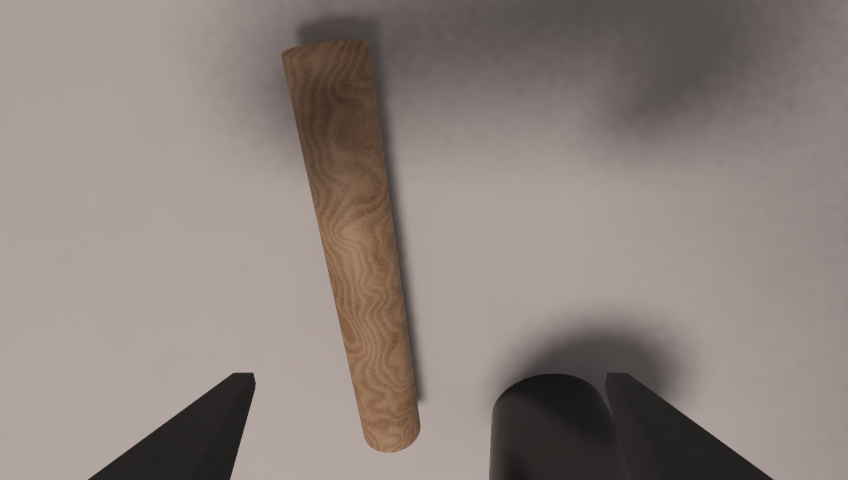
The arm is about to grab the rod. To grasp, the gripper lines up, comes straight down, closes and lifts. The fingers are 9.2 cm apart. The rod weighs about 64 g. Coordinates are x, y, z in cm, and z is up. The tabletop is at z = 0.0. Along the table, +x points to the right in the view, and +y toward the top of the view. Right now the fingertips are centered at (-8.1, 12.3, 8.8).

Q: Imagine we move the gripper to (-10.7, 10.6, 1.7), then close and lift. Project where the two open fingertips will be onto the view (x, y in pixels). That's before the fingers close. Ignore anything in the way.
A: (246, 275) and (479, 275)

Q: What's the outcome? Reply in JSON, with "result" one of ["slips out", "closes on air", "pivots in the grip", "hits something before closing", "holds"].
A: {"result": "holds"}
